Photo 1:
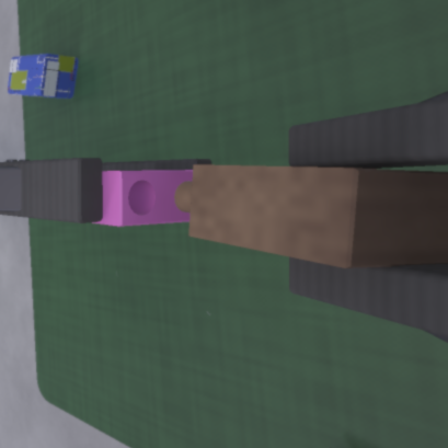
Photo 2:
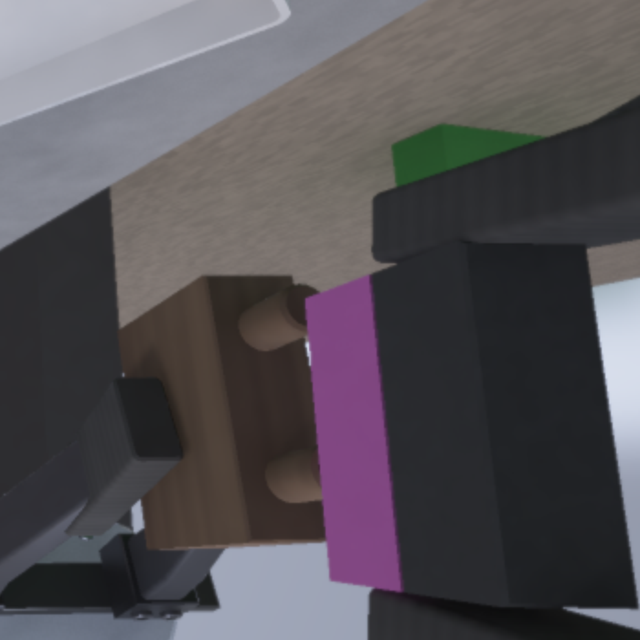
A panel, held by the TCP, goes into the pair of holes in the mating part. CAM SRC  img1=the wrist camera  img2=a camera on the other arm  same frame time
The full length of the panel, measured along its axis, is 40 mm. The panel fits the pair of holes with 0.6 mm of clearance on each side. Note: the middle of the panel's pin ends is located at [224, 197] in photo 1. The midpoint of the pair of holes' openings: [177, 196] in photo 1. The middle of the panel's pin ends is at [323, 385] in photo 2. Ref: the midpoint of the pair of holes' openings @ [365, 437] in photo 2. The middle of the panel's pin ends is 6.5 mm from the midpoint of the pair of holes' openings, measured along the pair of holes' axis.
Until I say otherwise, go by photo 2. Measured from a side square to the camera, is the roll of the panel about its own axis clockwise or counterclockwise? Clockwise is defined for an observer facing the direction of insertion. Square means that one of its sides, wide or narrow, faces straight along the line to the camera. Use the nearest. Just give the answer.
Counterclockwise
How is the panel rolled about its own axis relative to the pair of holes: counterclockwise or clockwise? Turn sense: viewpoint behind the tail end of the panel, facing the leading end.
Clockwise
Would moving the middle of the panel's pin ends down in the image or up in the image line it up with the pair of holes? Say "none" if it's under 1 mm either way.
Down
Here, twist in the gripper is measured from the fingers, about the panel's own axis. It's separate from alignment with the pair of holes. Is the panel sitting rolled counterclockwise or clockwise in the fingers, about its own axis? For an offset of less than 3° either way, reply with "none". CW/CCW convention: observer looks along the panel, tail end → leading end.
none
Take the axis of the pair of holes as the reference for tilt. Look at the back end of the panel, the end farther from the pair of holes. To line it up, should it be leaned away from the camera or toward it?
Away
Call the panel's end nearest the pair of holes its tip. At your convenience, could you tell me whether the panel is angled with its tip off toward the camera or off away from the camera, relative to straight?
Away
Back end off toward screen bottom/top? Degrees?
Toward screen bottom, 5°
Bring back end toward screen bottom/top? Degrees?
Toward screen top, 5°
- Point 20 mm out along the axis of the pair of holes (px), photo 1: [260, 199]
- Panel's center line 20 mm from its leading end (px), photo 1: [312, 205]
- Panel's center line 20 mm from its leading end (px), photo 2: [234, 414]
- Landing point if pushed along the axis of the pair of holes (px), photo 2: [358, 378]
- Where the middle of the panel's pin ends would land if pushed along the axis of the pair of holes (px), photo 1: [200, 196]
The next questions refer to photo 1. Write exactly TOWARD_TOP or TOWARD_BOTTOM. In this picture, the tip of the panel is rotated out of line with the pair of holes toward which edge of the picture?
TOWARD_TOP
